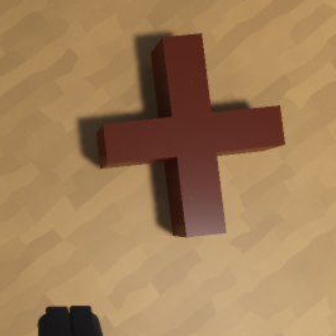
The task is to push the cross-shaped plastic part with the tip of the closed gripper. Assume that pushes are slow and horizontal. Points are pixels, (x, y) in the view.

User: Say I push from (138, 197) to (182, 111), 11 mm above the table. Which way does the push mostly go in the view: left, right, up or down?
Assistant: up

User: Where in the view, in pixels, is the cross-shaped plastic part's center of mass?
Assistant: (186, 138)

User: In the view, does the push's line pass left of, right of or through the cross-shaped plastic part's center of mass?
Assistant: Left of it

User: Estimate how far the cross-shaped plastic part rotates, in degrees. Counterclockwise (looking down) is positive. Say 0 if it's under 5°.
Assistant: -22
